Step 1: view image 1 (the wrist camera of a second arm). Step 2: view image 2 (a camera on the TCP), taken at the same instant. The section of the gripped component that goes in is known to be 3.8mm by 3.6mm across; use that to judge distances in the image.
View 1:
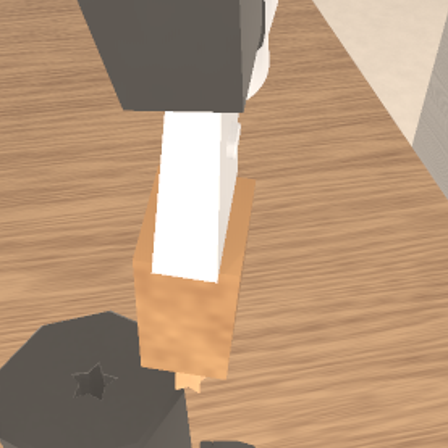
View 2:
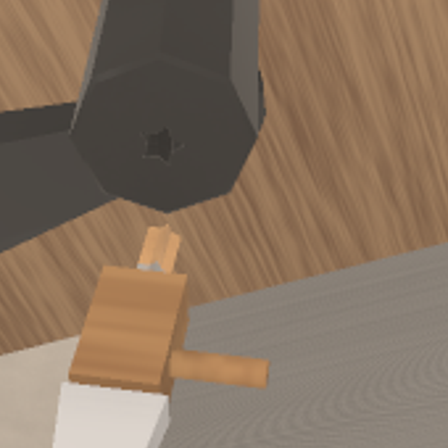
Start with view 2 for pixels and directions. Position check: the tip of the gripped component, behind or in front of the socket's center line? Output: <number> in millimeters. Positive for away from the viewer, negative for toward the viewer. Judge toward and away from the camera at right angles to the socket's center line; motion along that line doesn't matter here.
10
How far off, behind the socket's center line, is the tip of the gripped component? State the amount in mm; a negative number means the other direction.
10
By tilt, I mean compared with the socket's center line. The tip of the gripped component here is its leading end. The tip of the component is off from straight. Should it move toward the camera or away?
away
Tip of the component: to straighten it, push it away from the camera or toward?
Away
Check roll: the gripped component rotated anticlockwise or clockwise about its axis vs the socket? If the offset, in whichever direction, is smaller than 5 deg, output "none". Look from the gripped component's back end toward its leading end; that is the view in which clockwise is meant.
none
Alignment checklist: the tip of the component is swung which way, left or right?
right
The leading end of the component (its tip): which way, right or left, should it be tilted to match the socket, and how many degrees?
Left, 7°
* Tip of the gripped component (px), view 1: (190, 377)
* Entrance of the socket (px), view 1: (92, 382)
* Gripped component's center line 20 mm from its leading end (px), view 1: (195, 254)
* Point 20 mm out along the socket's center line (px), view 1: (49, 238)
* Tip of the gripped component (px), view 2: (163, 234)
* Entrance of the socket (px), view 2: (161, 145)
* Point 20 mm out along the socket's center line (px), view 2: (146, 261)
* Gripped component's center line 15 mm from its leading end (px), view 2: (135, 333)
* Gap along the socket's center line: 2 mm
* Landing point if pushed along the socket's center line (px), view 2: (165, 223)
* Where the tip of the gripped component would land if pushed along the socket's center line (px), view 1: (191, 390)
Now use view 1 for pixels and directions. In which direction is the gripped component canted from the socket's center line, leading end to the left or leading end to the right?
Left
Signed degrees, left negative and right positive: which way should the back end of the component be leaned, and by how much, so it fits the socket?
-3°
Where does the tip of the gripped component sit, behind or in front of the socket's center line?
In front
